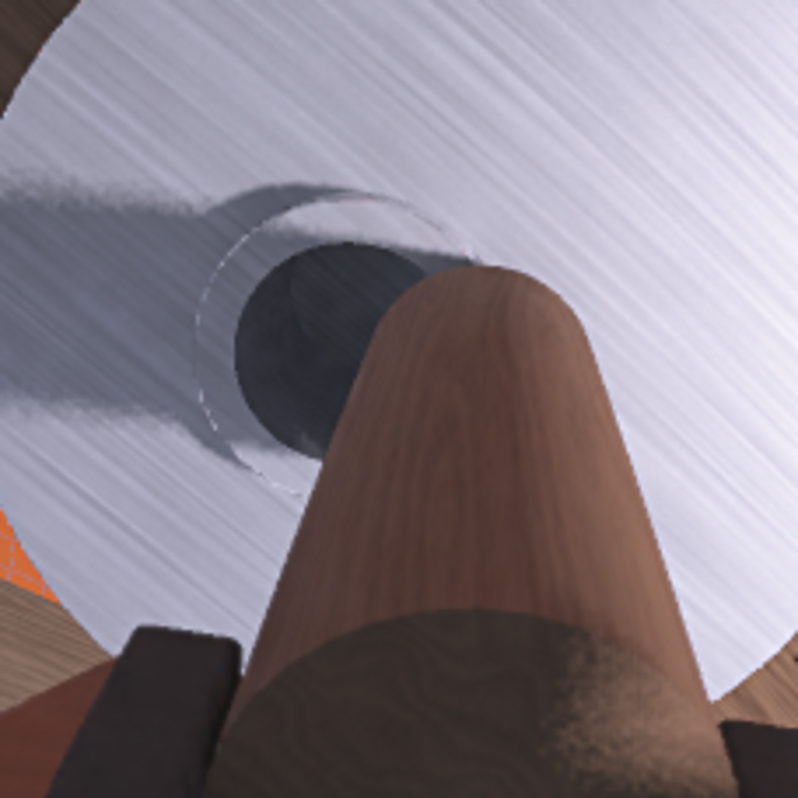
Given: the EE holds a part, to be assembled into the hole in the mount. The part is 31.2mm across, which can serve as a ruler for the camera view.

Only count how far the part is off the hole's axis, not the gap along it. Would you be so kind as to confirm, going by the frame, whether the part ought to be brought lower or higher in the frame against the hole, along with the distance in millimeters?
Higher, 2.7 mm
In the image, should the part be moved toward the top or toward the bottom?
Top
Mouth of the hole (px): [347, 355]
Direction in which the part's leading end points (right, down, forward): [-0.02, -0.46, 0.89]
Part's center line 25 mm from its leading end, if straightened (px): [479, 426]
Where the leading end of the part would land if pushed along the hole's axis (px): [480, 372]
